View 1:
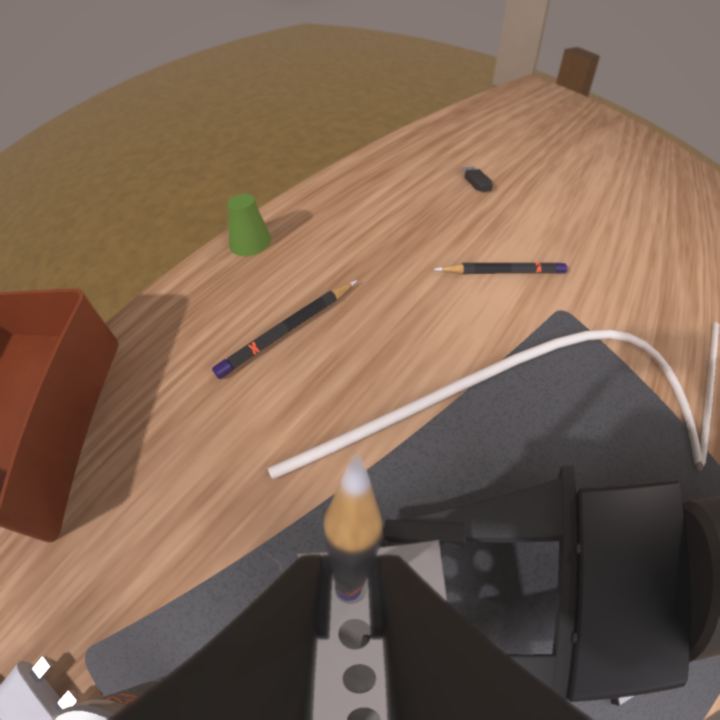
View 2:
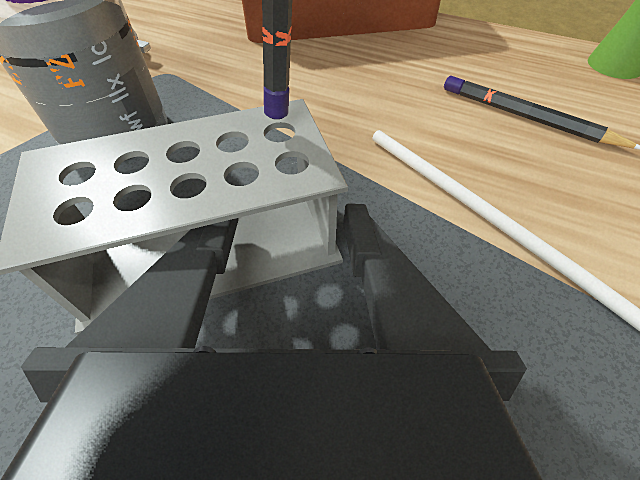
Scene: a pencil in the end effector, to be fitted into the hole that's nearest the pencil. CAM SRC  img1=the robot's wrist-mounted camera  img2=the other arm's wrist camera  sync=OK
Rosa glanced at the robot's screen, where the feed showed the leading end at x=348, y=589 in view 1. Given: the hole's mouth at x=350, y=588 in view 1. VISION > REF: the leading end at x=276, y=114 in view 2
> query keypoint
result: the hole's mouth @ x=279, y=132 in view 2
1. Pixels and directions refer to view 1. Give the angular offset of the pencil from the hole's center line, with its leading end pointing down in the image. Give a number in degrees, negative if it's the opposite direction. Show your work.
Leading end at x=348, y=589
50 mm back along its center line: x=350, y=566
If it were straight, that would be at x=347, y=592
The difference has a component of 25.8 px up in the image
At about 4.7 px/mm, that's 25.8 / 4.7 = 5.5 mm
Its back end leans asin(5.5 / 50) = 6° that way, so its leading end points down in the image
=> 6

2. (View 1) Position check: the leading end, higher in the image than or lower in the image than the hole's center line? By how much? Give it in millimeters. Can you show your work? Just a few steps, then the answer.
Leading end at x=348, y=589, hole at x=350, y=588
Gap along the axis ≈ 6.8 mm
Pushed straight in, it lands at x=348, y=589
Its miss has a component of 1.0 px down in the image
Scale that way ≈ 2.8 px/mm
Offset = 1.0 / 2.8 = 0.4 mm
=> lower, 0.4 mm

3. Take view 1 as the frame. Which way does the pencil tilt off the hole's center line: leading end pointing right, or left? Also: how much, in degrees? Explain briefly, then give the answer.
Leading end at x=348, y=589
50 mm back along its center line: x=350, y=566
If it were straight, that would be at x=347, y=592
The difference has a component of 2.4 px right
At about 4.96 px/mm, that's 2.4 / 4.96 = 0.5 mm
Its back end leans asin(0.5 / 50) = 1° that way, so its leading end points left
=> left, 1°
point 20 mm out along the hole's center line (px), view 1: x=350, y=588
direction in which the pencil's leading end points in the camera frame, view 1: [-0.01, 0.64, 0.77]
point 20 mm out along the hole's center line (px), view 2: x=273, y=77
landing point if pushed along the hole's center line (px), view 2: x=278, y=130

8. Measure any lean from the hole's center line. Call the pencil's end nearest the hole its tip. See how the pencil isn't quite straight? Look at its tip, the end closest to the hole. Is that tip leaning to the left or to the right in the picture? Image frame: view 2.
Left

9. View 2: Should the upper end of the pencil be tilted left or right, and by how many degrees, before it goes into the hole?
Left, 6 degrees
